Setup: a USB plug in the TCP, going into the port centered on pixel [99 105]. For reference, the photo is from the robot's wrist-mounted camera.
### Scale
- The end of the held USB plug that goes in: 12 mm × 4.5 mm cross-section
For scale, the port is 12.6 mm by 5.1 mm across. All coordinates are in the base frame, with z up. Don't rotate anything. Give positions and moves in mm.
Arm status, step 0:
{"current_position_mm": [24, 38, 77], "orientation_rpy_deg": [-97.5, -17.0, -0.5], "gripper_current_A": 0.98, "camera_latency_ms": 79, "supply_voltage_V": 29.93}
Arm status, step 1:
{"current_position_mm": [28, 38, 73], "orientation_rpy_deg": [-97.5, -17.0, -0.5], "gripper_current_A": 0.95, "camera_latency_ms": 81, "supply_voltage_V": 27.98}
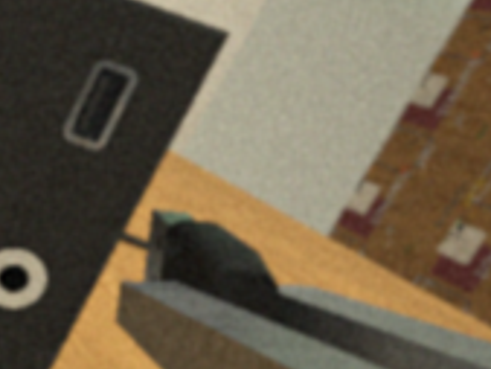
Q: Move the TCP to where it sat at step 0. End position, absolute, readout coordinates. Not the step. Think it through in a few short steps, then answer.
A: Now at [28, 38, 73]
Move by [-4, 0, 4]
x: 28 - 4 = 24
y: 38 + 0 = 38
z: 73 + 4 = 77
Answer: [24, 38, 77]
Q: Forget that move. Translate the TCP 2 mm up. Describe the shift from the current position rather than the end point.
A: [0, 0, 2]
